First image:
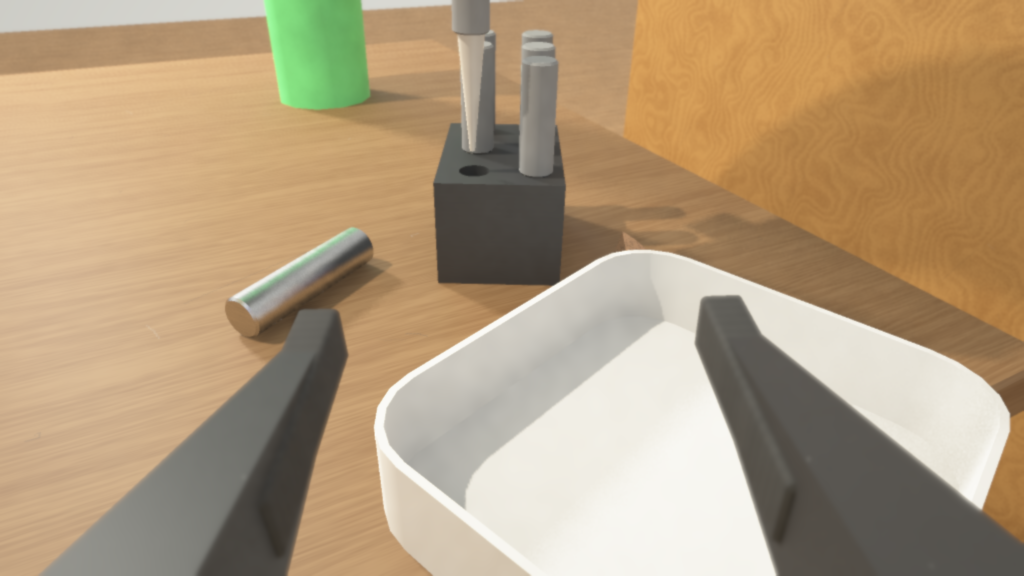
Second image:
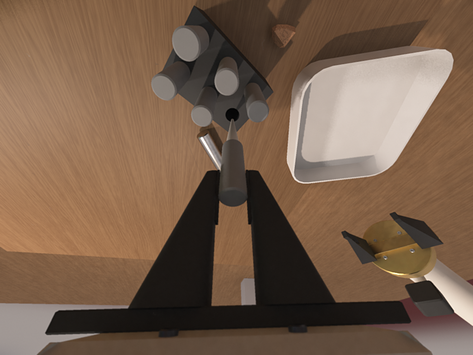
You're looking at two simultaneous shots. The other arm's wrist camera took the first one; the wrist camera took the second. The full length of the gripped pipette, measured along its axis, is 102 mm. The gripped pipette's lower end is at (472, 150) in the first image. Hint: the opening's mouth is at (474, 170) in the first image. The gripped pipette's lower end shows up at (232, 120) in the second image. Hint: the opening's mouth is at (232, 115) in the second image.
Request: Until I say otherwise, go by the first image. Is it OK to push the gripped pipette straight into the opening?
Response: Yes. It's lined up and straight, so push it straight in.
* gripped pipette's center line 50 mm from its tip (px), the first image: (471, 35)
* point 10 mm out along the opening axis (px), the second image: (232, 119)
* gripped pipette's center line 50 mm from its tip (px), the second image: (232, 146)
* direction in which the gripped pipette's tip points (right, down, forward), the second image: [-0.03, -0.68, 0.74]
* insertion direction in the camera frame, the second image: [-0.03, -0.68, 0.74]
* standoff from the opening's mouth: 0.010 m
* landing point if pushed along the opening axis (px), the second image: (232, 115)
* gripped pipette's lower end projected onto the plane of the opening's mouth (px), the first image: (472, 171)
